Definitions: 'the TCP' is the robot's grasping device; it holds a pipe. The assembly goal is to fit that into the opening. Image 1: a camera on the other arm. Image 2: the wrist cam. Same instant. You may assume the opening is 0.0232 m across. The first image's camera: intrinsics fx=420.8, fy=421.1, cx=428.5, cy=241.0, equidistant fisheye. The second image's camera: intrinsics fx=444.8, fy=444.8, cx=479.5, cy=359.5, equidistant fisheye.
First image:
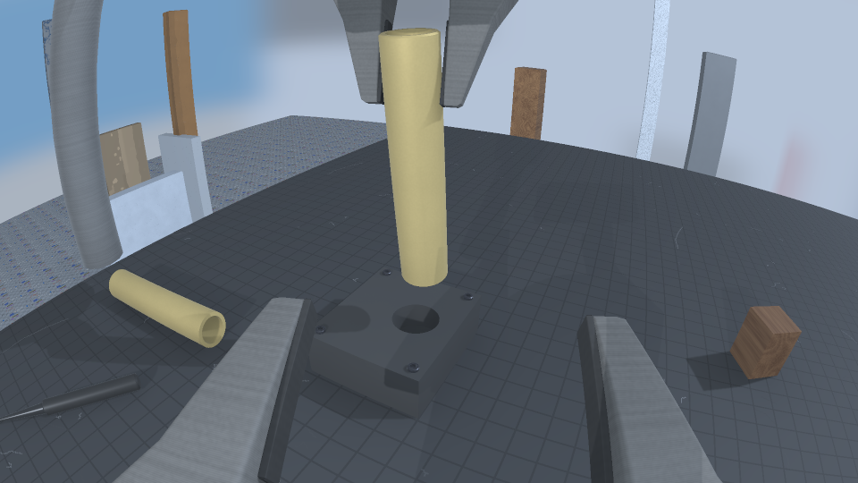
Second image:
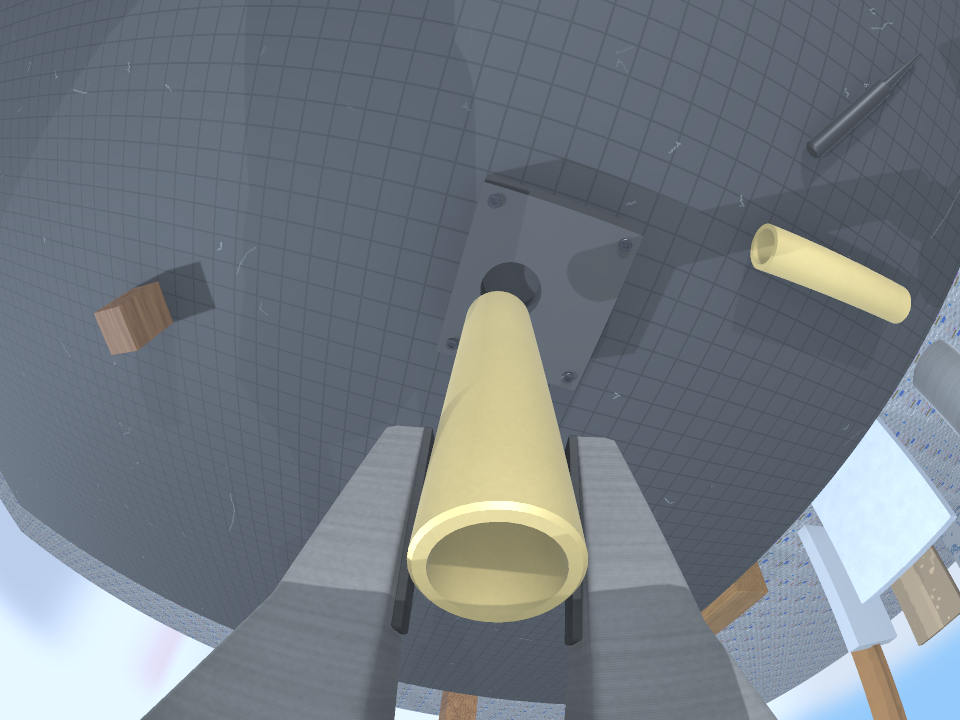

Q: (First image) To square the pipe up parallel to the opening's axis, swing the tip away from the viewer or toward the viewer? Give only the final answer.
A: toward

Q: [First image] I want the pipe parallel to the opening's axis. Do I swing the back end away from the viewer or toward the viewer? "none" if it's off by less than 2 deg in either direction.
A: away
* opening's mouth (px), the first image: (415, 318)
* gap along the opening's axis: 27 mm

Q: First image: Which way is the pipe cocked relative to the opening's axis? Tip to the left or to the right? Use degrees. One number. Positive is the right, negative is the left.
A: 4

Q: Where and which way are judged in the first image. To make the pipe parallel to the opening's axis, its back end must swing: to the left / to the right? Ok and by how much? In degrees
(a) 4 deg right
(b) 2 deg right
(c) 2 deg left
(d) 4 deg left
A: a
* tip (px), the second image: (497, 322)
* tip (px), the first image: (424, 271)
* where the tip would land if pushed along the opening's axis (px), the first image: (423, 318)
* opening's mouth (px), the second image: (510, 291)

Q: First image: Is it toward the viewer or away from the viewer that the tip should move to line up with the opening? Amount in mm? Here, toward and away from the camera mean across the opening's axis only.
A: 0 mm
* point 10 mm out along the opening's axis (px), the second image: (510, 301)
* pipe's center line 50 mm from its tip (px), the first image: (418, 171)
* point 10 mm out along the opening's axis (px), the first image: (415, 301)
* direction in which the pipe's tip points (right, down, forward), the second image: [0.04, -0.35, 0.94]
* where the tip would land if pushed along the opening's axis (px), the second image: (500, 292)
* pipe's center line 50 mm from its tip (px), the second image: (498, 385)
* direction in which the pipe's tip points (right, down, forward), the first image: [0.04, 0.81, 0.59]

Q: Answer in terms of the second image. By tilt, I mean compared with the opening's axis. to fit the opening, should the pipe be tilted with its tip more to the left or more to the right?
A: right

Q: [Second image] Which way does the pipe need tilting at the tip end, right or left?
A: Right

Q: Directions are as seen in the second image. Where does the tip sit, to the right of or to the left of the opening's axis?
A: left
